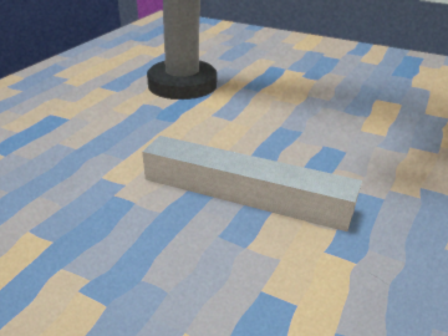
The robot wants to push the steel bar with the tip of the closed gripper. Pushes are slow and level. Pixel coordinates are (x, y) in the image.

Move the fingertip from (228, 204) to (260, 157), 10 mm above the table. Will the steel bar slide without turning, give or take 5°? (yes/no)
no
